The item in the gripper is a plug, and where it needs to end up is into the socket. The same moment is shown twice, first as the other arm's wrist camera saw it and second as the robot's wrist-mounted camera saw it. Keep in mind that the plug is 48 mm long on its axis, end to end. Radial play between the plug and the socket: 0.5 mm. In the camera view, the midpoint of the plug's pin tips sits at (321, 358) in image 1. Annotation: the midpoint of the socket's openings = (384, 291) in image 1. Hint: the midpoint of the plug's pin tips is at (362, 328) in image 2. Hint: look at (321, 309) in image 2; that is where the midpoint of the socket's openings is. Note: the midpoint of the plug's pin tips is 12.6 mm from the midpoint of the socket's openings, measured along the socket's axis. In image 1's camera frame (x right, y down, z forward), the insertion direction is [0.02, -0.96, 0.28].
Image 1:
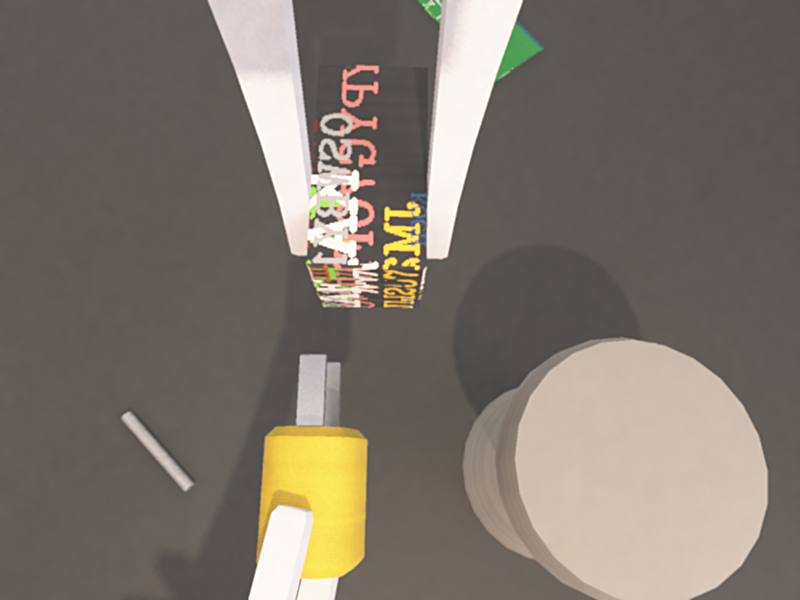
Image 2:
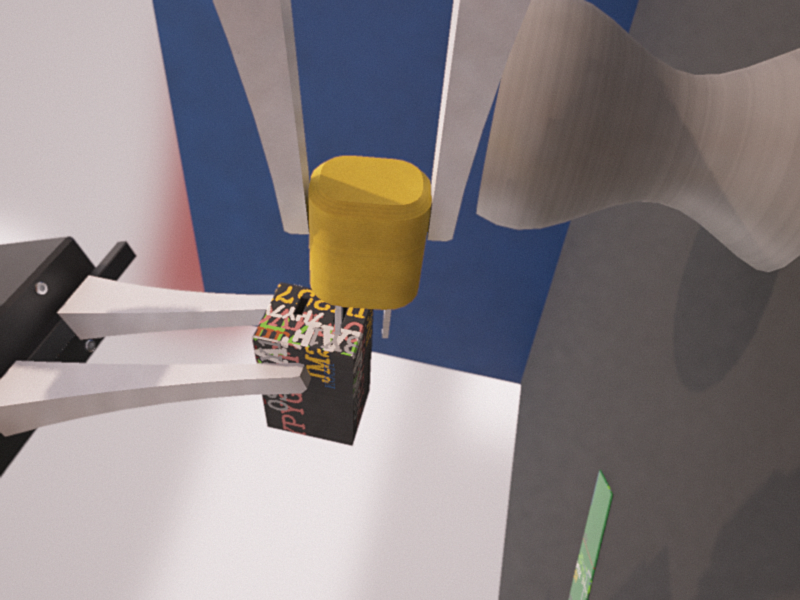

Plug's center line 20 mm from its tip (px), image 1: (317, 441)
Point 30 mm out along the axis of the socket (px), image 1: (380, 425)
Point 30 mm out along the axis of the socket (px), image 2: (317, 233)
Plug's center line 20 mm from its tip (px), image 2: (365, 274)
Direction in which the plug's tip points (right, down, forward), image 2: [-0.08, 0.70, 0.71]
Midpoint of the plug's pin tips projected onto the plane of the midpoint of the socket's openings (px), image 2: (361, 357)
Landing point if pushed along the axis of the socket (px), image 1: (324, 309)

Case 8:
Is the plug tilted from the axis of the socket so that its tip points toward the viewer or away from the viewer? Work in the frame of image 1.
Toward

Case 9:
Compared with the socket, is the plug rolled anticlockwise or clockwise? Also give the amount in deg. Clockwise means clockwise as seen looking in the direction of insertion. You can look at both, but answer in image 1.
11° anticlockwise

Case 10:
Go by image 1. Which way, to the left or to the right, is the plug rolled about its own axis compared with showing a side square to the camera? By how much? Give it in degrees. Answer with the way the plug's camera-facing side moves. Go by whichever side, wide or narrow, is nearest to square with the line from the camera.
17° left

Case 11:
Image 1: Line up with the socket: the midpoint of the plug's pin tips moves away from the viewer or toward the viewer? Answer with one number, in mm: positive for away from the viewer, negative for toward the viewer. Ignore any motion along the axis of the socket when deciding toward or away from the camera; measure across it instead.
-17.5

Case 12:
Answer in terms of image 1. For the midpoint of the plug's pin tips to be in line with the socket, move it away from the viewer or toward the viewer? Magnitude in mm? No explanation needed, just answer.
17.5 mm toward

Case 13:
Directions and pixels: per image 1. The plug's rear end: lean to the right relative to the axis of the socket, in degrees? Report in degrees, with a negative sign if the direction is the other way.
0

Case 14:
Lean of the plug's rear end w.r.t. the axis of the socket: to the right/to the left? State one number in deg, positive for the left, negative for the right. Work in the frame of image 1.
0

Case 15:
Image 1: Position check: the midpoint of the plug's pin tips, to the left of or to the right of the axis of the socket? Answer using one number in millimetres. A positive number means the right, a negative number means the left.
-14.1

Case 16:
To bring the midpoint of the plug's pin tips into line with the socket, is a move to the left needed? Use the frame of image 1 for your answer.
No

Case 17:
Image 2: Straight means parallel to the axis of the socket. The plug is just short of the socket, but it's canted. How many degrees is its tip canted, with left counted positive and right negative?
+2°
